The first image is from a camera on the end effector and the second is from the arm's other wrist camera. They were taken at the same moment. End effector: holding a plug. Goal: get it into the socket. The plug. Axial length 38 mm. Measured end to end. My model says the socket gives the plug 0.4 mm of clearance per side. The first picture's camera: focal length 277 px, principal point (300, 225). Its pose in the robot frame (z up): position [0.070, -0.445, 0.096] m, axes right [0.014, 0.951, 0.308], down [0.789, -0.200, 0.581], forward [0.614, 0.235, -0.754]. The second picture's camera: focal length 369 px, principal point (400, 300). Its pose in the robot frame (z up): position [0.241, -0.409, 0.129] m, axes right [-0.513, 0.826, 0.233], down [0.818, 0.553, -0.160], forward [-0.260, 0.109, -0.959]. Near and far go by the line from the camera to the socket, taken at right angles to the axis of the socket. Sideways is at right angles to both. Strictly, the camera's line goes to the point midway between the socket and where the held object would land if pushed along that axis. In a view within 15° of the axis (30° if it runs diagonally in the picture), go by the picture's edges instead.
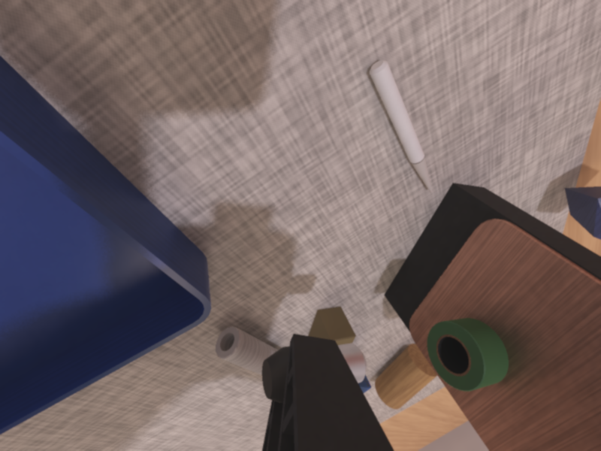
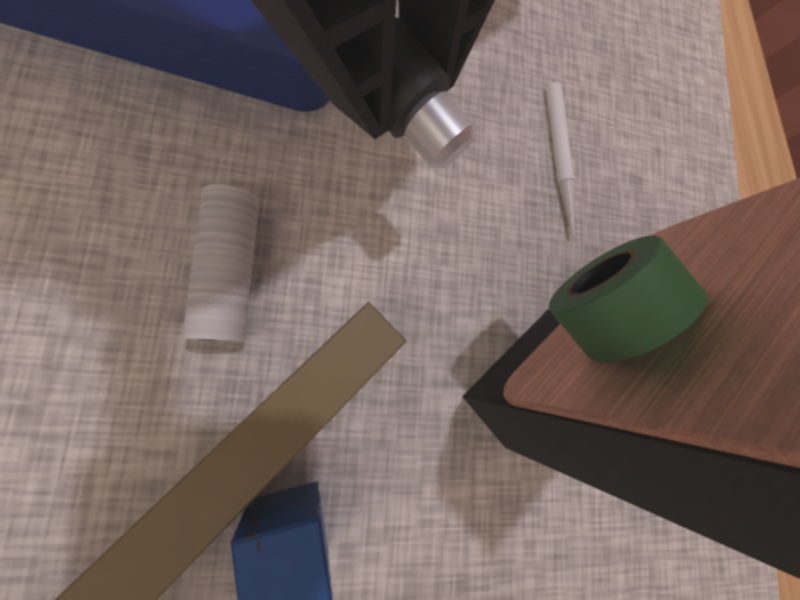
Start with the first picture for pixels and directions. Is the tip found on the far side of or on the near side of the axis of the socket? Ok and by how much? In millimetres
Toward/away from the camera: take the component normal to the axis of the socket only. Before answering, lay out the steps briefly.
The first picture: tip at (359, 361), socket at (452, 354)
The second picture: tip at (457, 153), socket at (599, 273)
Let g be the gap along the axis, d the offset away from the first picture's camera, and s the offset downward in the first picture
s ≈ -4.4 mm
In the first picture it looks 33.6 mm out along the axis: 0.66 g + 0.75 d + 0.02 s = 33.6
In the second picture it looks 42.3 mm out along the axis: 0.96 g - 0.08 d - 0.27 s = 42.3
Solving: g = 43.4 mm, d = 6.7 mm
So: Far side, 6.7 mm

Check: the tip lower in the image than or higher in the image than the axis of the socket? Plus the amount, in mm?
Higher, 4.4 mm

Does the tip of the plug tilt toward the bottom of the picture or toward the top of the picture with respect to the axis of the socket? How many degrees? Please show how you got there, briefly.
Tip at (359, 361)
30 mm back along its center line: (288, 374)
If it were straight, that would be at (288, 375)
The difference has a component of 0.5 px toward the top of the picture
At about 3.19 px/mm, that's 0.5 / 3.19 = 0.2 mm
Its rear end leans asin(0.2 / 30) = 0° that way
So: 0 deg
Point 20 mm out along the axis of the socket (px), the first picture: (418, 362)
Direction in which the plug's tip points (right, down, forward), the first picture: [0.92, 0.04, 0.40]
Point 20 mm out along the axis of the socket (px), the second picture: (545, 207)
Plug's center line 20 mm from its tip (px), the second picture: (405, 89)
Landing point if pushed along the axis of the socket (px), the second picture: (569, 289)
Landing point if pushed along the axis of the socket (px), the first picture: (437, 346)
